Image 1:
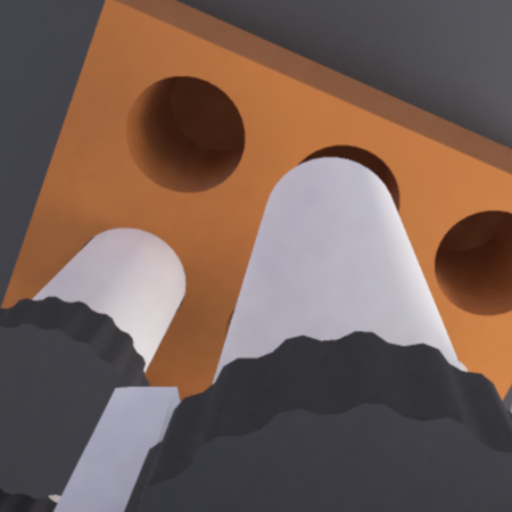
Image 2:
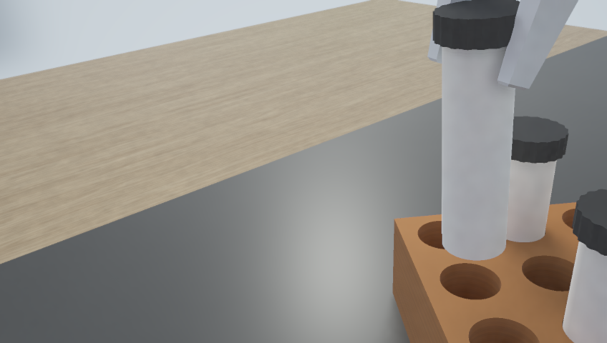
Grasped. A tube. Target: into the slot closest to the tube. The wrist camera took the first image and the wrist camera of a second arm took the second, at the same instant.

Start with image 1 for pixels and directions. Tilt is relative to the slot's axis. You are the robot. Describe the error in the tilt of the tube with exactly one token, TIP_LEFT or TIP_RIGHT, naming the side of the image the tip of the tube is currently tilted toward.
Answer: TIP_LEFT

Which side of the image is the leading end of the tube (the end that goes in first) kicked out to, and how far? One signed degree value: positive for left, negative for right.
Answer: 2°
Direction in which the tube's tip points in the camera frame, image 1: [-0.04, -0.22, 0.97]
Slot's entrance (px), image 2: (470, 280)
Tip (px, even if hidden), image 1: (330, 220)
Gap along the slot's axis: 24.4 mm
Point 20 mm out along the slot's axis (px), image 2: (473, 247)
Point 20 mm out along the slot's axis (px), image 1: (342, 227)
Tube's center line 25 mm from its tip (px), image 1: (331, 256)
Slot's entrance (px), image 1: (342, 201)

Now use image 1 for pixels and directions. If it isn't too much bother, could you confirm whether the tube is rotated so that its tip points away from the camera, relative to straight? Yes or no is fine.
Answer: Yes

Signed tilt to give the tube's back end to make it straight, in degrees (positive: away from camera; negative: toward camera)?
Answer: +3°
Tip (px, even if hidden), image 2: (473, 244)
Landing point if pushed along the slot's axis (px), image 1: (331, 190)
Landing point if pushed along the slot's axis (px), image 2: (469, 285)
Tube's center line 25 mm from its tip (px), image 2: (474, 198)

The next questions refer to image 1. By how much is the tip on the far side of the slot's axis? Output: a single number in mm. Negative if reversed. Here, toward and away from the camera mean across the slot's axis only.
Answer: -2.9

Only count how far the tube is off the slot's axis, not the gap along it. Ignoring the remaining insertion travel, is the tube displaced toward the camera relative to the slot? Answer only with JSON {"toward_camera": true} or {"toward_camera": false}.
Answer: {"toward_camera": true}
